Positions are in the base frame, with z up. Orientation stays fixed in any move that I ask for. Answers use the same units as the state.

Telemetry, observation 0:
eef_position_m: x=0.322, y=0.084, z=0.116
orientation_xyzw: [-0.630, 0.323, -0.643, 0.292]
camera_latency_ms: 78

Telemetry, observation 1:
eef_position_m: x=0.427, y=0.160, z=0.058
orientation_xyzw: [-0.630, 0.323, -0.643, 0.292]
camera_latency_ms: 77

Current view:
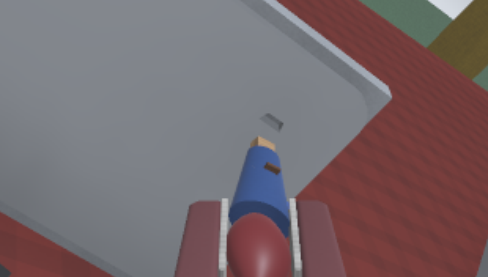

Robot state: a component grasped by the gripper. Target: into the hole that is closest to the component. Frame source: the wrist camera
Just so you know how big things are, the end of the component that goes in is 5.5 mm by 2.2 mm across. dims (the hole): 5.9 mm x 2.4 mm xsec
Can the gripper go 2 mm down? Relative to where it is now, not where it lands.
x=0.000, y=0.000, z=-0.002

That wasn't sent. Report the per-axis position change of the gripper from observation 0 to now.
x=0.105, y=0.076, z=-0.058
